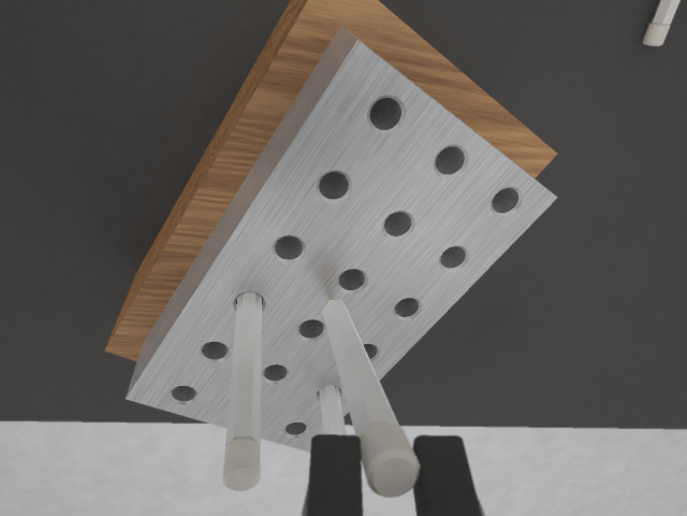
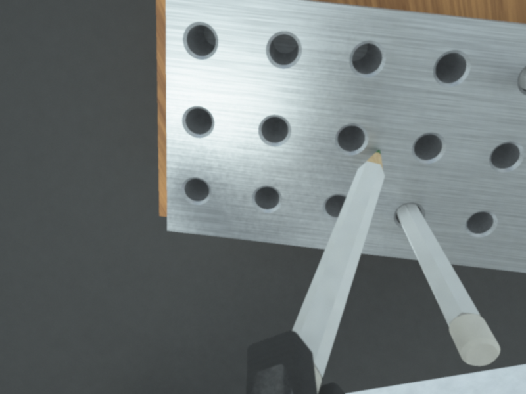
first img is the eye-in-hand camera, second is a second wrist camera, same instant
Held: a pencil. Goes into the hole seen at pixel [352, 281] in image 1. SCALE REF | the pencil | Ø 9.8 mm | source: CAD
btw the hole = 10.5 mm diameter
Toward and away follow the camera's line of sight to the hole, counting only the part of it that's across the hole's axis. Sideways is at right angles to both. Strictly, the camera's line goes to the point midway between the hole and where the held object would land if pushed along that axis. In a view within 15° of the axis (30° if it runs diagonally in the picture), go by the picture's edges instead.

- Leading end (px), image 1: (330, 298)
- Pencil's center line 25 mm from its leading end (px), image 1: (337, 318)
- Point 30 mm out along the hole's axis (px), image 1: (366, 332)
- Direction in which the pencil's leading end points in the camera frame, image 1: [-0.13, -0.20, 0.97]
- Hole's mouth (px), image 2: (351, 139)
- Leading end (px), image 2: (379, 150)
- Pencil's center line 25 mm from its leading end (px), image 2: (366, 185)
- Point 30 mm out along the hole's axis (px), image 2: (363, 169)
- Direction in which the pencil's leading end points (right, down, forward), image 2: [0.38, -0.56, 0.73]
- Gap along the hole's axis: 0.3 mm
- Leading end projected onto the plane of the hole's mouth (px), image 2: (378, 150)
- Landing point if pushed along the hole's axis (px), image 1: (330, 298)
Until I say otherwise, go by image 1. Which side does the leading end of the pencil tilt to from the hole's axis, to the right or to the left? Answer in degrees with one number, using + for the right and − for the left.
-4
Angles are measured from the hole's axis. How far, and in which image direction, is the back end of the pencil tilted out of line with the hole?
4° to the right
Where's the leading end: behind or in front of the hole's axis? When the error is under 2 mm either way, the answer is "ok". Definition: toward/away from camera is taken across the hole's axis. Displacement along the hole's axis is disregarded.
Behind
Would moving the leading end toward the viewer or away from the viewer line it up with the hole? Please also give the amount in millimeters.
Toward, 5.6 mm
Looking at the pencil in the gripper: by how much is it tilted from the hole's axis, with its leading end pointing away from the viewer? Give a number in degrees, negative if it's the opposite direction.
21
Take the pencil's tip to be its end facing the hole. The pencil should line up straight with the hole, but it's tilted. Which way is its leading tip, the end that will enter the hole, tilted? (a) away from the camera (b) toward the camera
a
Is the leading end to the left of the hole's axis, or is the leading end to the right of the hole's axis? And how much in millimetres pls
Left, 10.2 mm
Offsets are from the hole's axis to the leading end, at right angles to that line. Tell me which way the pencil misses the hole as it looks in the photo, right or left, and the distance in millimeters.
Left, 10.2 millimeters
